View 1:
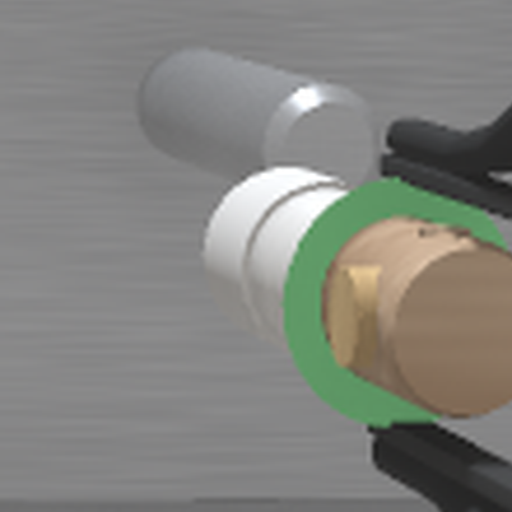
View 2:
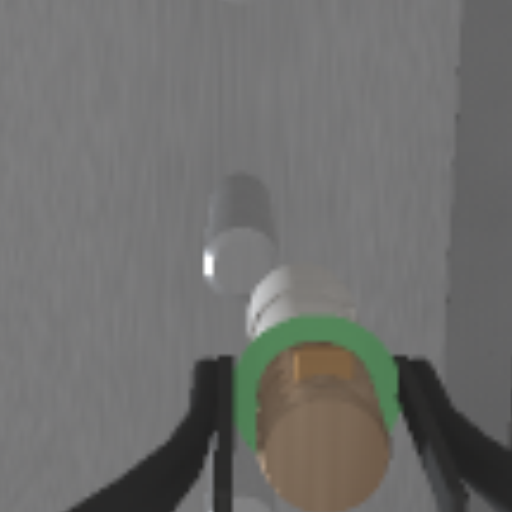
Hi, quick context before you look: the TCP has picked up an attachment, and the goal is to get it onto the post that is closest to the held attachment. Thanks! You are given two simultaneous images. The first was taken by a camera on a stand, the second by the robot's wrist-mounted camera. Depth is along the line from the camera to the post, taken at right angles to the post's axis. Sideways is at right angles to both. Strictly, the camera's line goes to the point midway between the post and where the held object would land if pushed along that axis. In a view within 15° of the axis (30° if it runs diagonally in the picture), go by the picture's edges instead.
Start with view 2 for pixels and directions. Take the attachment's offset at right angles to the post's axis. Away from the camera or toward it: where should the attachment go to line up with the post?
Toward it
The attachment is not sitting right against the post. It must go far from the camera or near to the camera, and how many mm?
Near to the camera, by 7.3 mm.
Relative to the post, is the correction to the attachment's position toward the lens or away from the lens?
Toward the lens
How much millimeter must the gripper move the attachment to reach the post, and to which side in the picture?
9.1 mm to the left
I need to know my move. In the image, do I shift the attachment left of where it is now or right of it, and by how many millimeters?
Left of it, 9.1 mm
